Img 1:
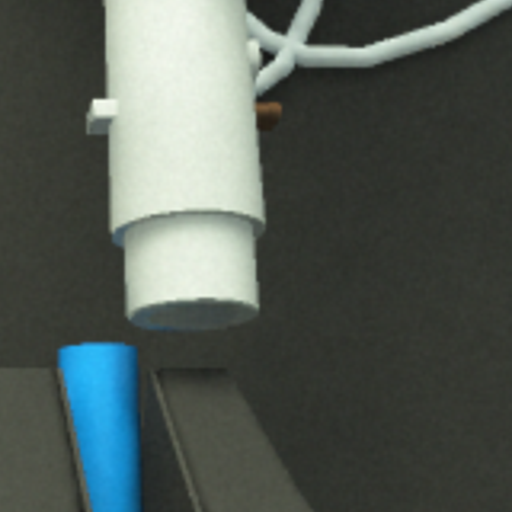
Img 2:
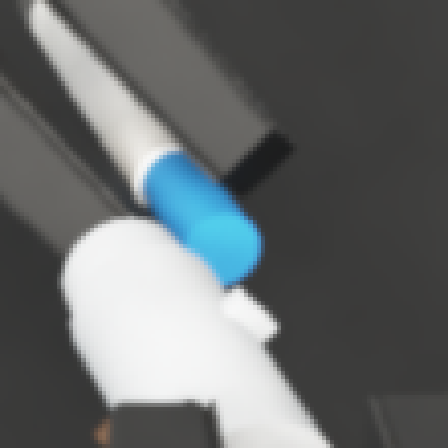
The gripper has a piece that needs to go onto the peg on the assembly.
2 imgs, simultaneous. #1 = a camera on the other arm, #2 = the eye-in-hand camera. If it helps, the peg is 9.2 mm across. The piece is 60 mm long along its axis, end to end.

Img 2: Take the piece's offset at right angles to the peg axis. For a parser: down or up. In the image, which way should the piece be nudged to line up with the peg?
up
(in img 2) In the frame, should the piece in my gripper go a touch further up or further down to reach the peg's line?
up
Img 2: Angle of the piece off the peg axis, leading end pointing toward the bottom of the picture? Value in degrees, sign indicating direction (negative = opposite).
-2.5
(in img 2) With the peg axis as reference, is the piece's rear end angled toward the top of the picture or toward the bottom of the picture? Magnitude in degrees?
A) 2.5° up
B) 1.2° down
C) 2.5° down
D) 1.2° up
C
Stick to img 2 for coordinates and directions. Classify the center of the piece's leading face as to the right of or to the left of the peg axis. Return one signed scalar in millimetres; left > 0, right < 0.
12
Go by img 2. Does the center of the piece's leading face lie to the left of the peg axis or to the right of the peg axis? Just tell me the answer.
left
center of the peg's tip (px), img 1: (98, 350)
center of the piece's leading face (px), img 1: (192, 317)
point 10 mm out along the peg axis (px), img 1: (95, 266)
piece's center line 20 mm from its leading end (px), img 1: (182, 149)
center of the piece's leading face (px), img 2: (123, 274)
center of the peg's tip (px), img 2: (221, 250)
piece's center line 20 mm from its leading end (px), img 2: (173, 357)
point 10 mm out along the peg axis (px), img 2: (245, 285)
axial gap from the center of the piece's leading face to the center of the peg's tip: 2 mm
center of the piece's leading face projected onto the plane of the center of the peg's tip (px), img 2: (118, 265)
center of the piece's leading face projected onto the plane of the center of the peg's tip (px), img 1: (193, 338)
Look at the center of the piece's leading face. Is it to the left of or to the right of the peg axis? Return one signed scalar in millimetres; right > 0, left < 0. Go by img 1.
11
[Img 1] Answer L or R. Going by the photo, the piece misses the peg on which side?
R
